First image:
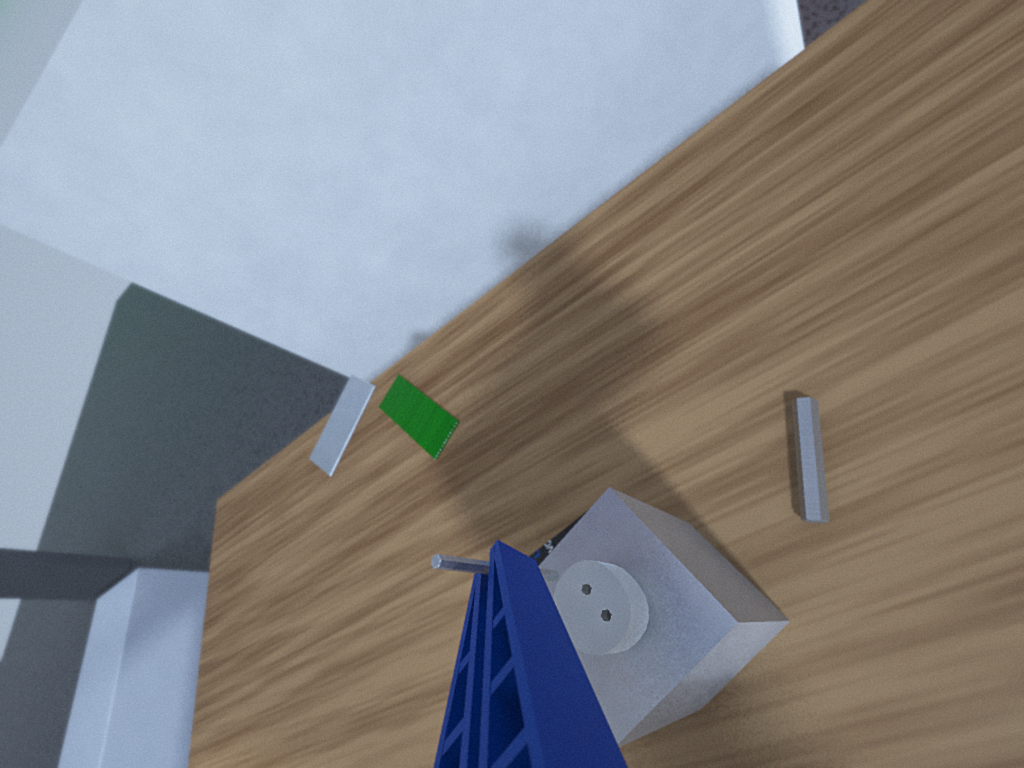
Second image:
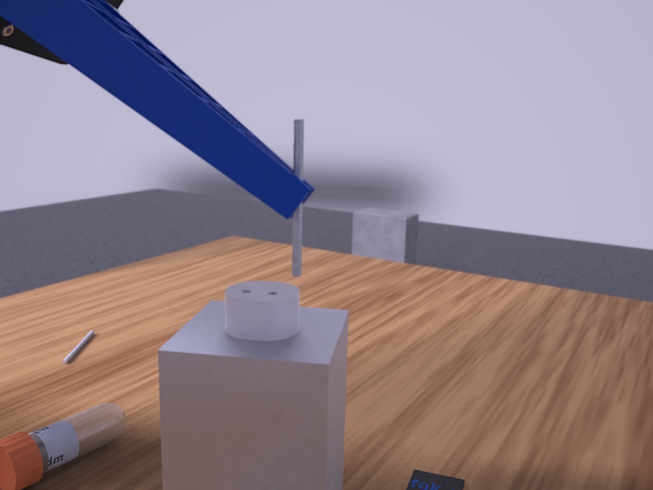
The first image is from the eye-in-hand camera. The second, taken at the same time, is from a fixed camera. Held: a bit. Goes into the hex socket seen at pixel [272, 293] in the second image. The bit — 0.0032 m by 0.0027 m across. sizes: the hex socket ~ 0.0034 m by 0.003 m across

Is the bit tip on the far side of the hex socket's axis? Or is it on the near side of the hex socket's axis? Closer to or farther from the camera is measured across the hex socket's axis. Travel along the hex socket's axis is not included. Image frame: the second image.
far side
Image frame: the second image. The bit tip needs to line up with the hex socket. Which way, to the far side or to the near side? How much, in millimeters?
1.6 mm to the near side
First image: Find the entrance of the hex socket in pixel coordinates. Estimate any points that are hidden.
(586, 589)
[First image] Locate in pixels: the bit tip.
(555, 576)
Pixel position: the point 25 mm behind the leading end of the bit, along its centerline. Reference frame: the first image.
(505, 569)
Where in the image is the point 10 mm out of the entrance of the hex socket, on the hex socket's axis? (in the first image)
(569, 587)
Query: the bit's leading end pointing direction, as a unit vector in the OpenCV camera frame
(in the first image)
[0.58, 0.35, 0.73]
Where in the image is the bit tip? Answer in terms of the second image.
(296, 275)
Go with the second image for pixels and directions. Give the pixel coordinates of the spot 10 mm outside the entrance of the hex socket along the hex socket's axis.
(273, 263)
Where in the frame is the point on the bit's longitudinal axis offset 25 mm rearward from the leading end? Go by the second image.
(297, 201)
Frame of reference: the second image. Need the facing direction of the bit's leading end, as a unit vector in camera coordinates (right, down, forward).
[-0.03, 0.97, 0.22]
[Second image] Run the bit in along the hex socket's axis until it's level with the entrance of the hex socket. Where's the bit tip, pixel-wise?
(296, 291)
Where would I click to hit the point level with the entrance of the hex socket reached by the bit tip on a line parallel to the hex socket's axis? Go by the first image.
(564, 577)
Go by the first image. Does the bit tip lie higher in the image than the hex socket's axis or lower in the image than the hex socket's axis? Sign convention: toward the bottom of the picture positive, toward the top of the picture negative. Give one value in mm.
-2.7
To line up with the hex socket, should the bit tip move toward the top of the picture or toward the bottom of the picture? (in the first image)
down
